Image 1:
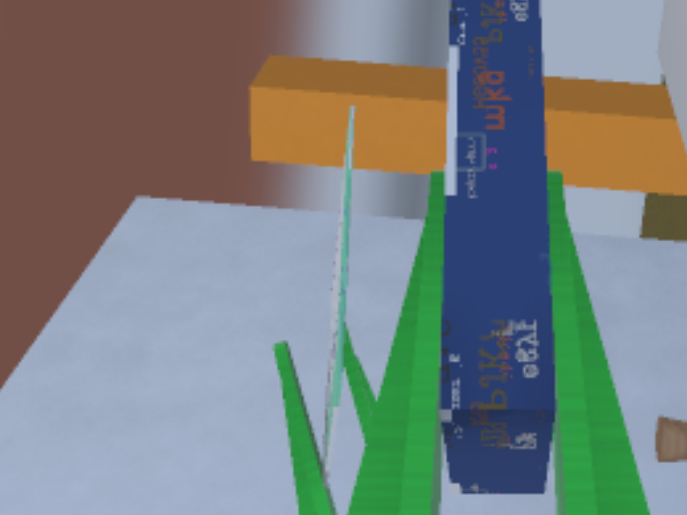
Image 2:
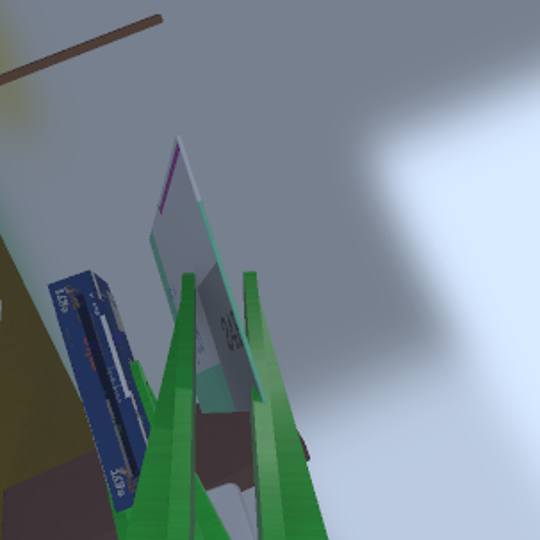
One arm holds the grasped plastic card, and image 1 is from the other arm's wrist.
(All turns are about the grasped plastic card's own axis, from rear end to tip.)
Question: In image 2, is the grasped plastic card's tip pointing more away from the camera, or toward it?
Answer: away
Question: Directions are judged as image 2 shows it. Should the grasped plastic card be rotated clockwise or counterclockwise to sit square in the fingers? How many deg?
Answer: 17 deg clockwise
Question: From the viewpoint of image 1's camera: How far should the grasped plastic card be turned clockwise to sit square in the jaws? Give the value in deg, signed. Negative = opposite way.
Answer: -17
